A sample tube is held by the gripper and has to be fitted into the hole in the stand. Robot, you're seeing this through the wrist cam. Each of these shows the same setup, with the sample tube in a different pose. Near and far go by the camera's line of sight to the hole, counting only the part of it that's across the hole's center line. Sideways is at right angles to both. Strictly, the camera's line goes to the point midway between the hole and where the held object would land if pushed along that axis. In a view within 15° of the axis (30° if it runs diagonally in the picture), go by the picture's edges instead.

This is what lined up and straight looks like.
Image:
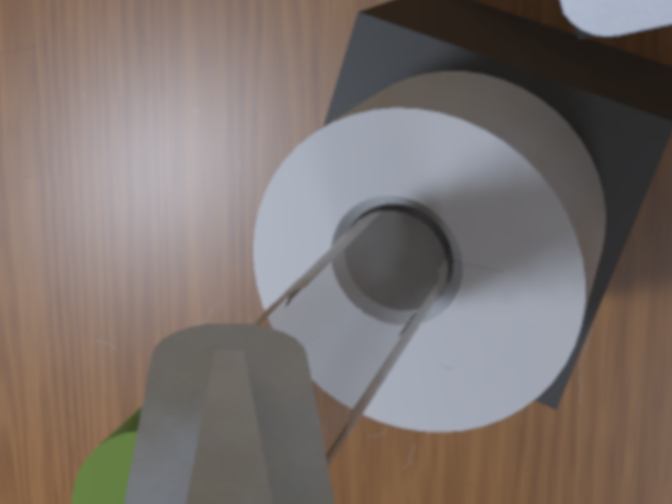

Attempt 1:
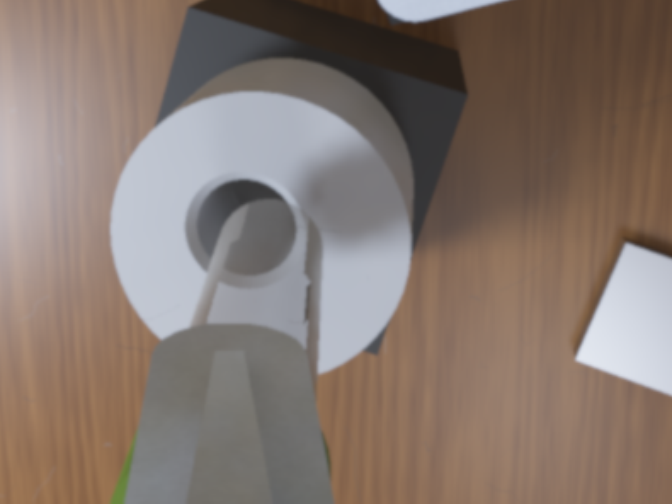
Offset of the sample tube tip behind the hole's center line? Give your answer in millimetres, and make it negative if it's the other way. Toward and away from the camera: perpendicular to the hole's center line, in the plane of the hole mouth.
-4.1
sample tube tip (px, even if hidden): (270, 247)
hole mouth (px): (244, 230)
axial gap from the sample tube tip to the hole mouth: 12.2 mm

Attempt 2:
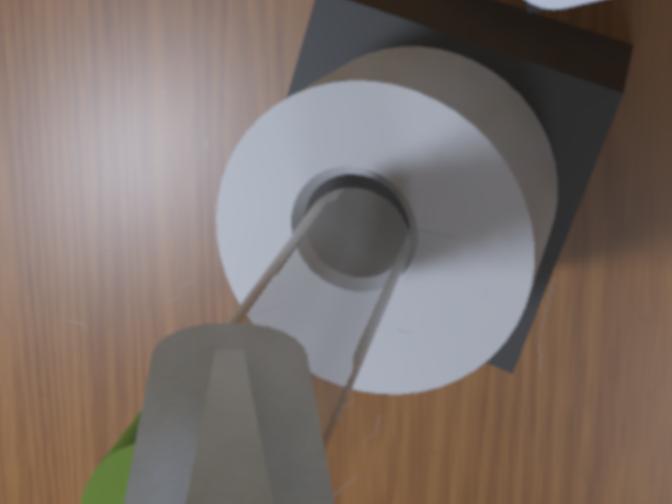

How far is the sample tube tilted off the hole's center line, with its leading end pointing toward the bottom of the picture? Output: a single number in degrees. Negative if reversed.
-1.9
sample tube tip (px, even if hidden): (357, 237)
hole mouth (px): (352, 229)
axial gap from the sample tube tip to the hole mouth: 3.8 mm

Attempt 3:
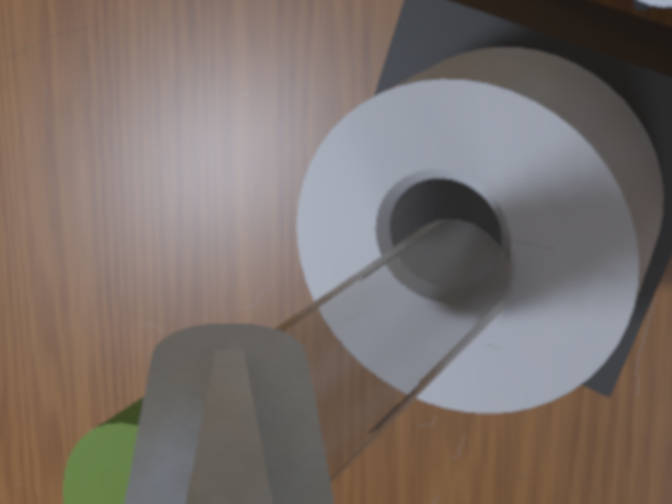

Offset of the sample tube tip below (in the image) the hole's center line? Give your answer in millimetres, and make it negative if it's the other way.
+5.4
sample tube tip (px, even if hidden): (459, 271)
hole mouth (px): (441, 236)
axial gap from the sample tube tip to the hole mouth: 1.1 mm

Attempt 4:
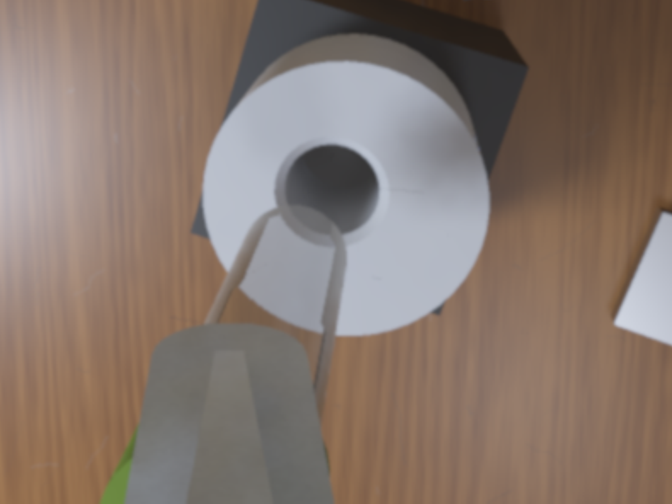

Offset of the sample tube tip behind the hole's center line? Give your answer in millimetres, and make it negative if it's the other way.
+4.0

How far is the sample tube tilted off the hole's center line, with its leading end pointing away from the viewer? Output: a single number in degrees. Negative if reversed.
+0.5
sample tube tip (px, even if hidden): (295, 253)
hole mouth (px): (331, 192)
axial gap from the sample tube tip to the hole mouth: 29.5 mm
